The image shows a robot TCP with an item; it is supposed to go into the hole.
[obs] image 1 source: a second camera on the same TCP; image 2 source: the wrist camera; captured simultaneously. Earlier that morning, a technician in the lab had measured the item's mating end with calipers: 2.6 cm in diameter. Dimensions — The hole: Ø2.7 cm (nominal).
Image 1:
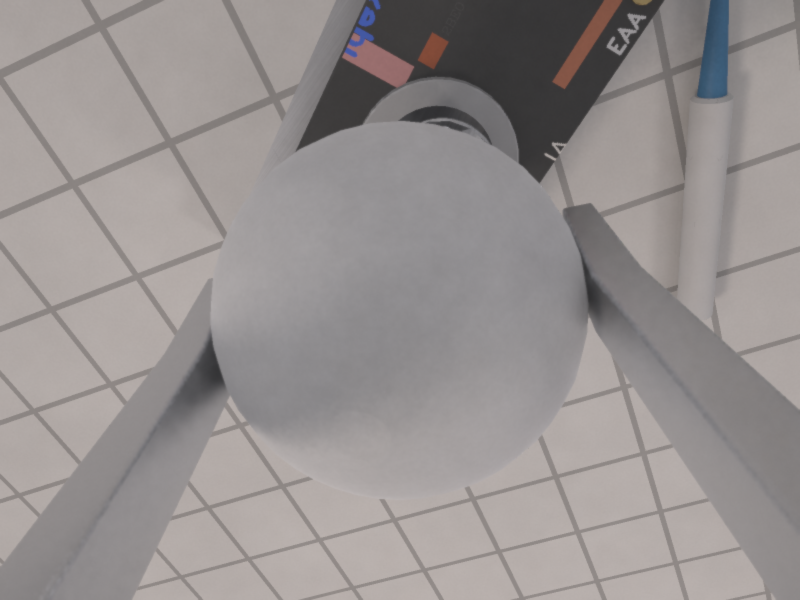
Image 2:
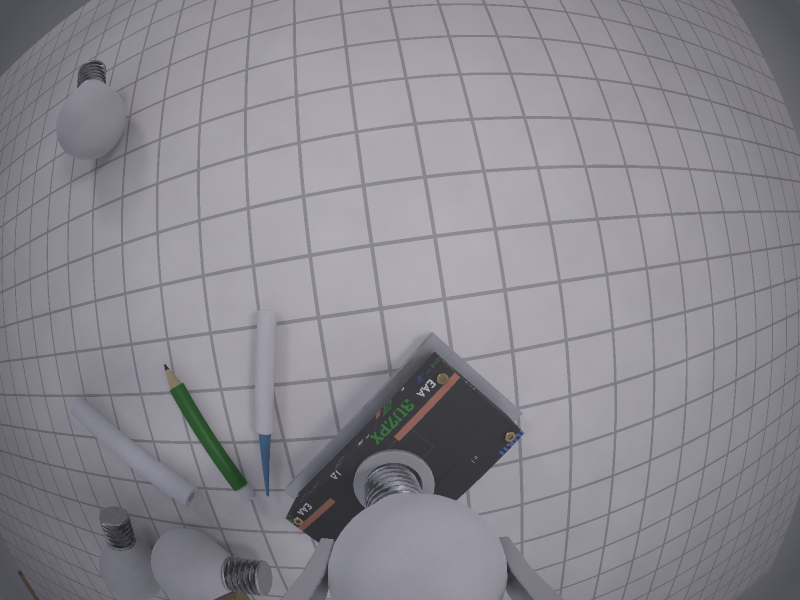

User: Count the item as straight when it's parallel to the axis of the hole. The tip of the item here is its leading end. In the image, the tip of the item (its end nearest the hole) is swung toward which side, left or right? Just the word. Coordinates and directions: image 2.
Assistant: left
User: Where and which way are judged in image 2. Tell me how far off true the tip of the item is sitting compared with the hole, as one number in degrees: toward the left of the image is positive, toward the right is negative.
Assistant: 9°
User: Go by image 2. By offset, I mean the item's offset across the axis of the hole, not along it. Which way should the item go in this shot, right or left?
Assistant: It should go right.
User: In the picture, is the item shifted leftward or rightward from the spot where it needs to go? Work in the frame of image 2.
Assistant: It's shifted leftward.
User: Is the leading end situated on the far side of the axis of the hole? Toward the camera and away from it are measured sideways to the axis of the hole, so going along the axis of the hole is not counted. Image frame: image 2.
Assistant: No
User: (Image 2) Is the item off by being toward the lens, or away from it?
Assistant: Toward the lens, 1.1 mm.
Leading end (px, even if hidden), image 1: [443, 170]
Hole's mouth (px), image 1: [436, 164]
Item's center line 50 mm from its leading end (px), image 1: [408, 279]
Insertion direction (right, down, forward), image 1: [0.02, -0.51, 0.86]
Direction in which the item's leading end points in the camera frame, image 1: [0.17, -0.53, 0.83]
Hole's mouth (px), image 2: [393, 487]
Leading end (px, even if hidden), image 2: [390, 487]
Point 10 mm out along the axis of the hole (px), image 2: [393, 498]
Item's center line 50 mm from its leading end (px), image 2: [411, 557]
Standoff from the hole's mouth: 2.0 mm
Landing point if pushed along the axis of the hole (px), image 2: [390, 485]
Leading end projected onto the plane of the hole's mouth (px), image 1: [443, 167]
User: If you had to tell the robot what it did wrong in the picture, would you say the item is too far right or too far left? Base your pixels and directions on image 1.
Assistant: I'd say it's too far right.
